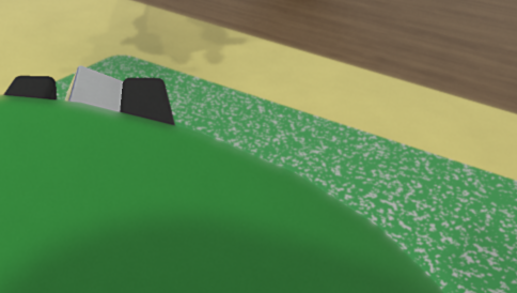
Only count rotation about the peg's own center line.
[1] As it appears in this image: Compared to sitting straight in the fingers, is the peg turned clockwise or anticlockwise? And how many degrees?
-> 22° clockwise
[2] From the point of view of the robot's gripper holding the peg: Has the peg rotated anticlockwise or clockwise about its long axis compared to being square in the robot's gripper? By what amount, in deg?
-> 22° clockwise
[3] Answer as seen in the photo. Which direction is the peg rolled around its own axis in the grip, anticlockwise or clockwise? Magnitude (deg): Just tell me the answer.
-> 22° clockwise
